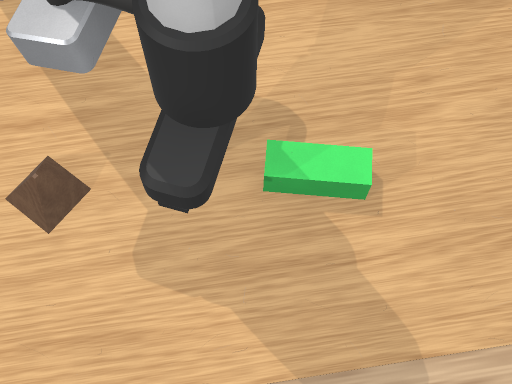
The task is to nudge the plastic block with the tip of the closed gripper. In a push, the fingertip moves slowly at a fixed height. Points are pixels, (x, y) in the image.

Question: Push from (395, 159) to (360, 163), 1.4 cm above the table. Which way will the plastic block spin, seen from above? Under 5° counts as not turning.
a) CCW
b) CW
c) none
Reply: c
